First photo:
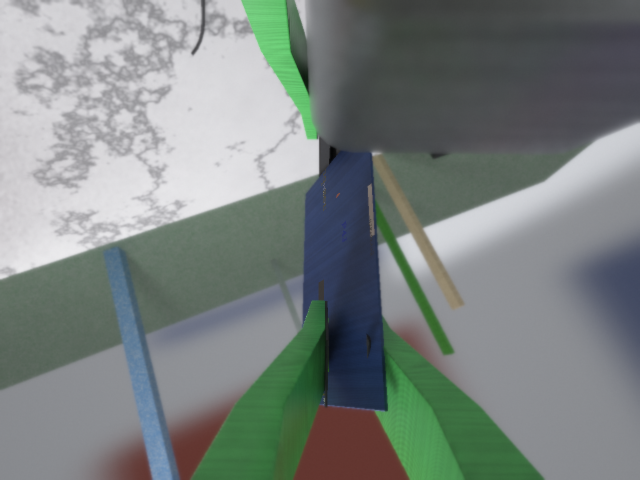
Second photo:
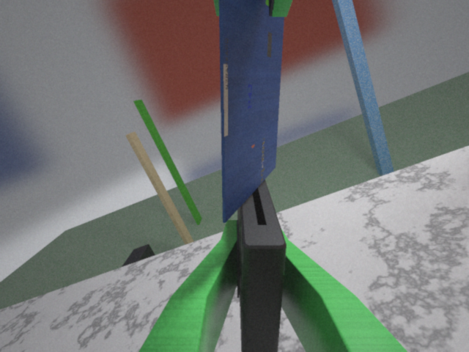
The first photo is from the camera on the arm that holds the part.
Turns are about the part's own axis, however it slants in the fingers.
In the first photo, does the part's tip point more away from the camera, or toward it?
Away

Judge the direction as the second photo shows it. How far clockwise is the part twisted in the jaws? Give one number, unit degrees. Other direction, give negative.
24
